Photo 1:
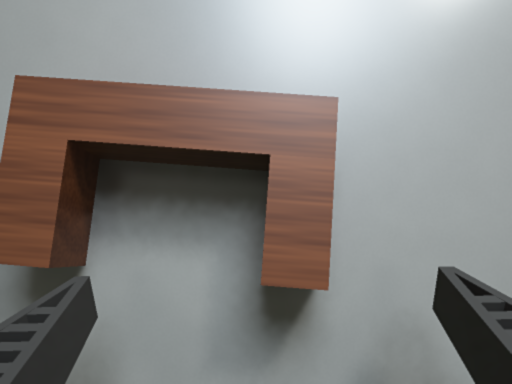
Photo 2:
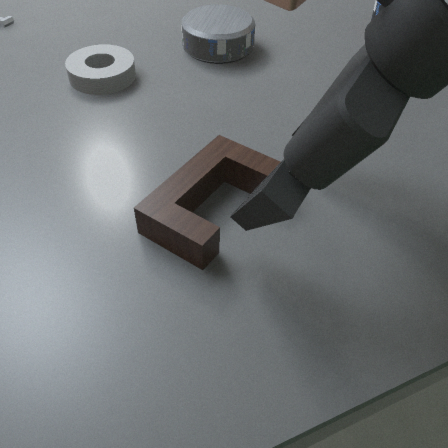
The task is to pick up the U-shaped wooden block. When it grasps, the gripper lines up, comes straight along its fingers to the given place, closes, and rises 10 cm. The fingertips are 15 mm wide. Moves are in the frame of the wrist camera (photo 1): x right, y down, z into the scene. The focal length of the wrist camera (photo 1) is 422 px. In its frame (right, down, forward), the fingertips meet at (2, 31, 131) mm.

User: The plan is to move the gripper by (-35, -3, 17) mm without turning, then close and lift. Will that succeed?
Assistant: No.

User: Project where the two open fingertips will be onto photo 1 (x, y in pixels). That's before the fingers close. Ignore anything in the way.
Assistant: (12, 276) and (314, 268)

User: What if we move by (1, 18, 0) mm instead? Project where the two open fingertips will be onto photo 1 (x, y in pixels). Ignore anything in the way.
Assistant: (95, 354) and (436, 346)

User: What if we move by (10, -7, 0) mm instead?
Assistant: (125, 273) and (467, 264)

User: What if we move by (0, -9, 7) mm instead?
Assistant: (101, 264) and (426, 255)

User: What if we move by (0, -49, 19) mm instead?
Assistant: (114, 147) and (412, 138)

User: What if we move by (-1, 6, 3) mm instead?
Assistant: (93, 314) and (428, 305)

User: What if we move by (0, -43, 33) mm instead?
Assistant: (126, 165) and (398, 156)

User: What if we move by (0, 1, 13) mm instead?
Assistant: (108, 289) and (418, 281)
